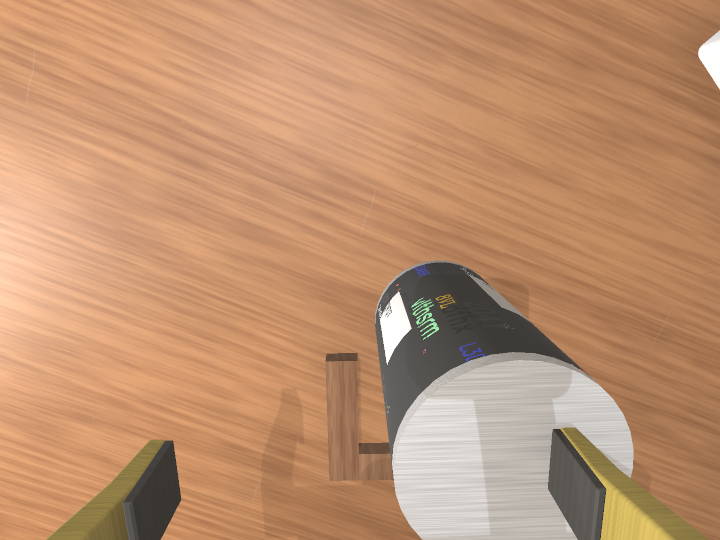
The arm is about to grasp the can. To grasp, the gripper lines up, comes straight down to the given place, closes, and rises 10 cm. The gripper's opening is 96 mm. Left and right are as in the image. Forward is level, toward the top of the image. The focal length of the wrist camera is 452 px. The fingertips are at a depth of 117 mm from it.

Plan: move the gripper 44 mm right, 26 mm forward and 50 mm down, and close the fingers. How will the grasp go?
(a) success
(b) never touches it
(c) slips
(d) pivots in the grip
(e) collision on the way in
c

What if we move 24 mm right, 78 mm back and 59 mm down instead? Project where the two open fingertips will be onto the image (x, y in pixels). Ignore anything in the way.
(304, 536) and (529, 530)

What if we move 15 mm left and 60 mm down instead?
(199, 367) and (446, 360)
